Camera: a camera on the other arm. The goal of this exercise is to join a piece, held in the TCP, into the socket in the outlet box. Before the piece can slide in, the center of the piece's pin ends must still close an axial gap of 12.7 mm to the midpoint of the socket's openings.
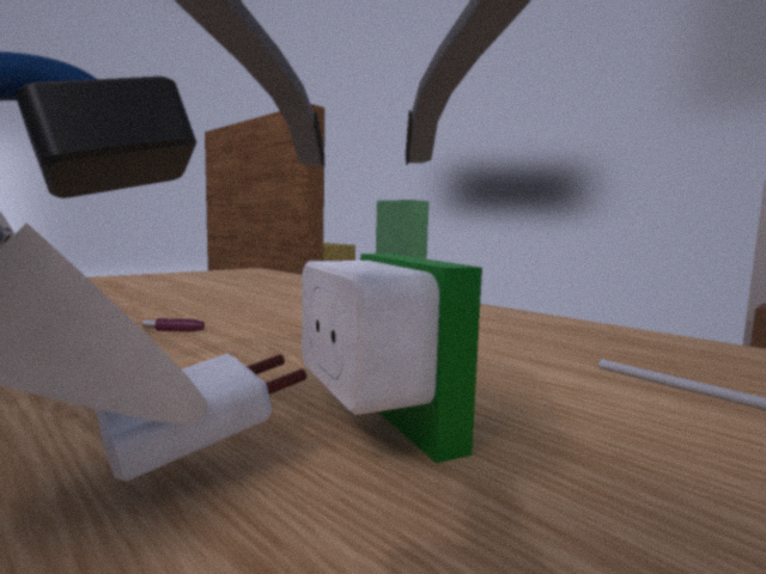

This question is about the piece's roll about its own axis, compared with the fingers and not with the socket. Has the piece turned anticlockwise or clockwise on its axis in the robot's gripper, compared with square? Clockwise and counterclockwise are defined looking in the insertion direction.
clockwise
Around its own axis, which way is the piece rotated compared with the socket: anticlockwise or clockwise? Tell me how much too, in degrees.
3.0 deg clockwise
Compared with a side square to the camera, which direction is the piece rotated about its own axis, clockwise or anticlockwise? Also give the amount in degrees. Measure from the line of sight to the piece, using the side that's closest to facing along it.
25.0 deg clockwise
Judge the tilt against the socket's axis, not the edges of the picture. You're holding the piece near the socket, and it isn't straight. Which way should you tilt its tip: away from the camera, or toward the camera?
toward
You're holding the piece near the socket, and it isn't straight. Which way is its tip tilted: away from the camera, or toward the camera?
away
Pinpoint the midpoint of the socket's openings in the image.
(325, 331)
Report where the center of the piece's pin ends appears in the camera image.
(293, 365)
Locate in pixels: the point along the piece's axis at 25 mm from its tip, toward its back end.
(227, 391)
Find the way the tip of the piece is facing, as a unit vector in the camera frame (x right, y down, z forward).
[0.81, -0.26, 0.53]
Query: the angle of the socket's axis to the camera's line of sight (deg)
72.1
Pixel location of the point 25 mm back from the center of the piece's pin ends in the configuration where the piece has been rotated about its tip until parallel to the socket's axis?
(222, 373)
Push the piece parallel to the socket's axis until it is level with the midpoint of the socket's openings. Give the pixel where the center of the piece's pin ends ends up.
(326, 362)
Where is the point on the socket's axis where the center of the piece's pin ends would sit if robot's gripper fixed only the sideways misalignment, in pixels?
(292, 333)
